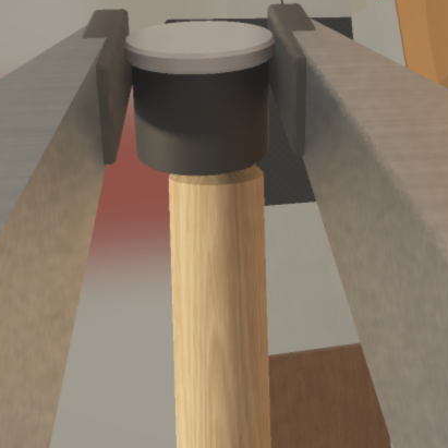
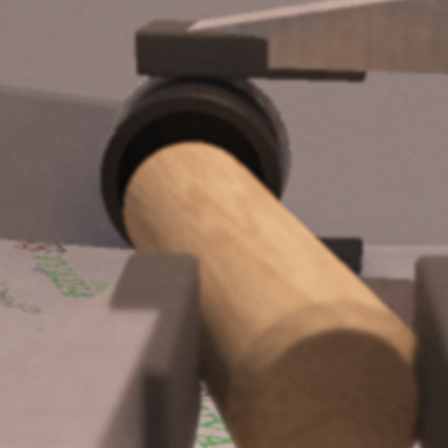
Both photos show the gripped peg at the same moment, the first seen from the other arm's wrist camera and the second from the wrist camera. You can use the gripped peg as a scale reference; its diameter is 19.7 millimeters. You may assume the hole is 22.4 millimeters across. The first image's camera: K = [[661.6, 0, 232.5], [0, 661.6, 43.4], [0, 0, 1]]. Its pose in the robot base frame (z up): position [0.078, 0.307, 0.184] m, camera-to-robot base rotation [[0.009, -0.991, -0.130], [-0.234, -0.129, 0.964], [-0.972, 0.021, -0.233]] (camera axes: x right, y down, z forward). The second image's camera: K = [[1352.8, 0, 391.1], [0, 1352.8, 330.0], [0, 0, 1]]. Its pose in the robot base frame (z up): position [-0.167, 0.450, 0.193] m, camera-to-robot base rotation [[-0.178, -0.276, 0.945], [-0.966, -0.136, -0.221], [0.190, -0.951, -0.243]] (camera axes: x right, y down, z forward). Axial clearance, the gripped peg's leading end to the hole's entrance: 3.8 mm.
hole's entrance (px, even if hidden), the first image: (203, 148)
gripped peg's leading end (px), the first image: (215, 164)
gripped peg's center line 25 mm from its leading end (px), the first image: (219, 284)
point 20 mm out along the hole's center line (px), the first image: (205, 236)
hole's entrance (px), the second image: (191, 184)
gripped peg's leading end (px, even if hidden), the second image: (189, 206)
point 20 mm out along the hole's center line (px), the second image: (181, 214)
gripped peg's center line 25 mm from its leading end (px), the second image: (218, 247)
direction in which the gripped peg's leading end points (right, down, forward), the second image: [-0.29, -0.30, 0.91]
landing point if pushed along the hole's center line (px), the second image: (190, 200)
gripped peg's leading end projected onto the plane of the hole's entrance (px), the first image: (215, 147)
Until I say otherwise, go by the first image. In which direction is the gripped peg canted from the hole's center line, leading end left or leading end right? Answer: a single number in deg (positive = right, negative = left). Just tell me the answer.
0
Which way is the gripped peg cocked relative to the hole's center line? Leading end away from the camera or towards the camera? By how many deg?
13° away
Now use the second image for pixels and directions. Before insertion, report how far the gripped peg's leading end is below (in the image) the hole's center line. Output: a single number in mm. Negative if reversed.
2.6
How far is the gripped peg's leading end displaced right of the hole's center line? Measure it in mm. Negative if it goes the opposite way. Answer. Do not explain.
-0.1
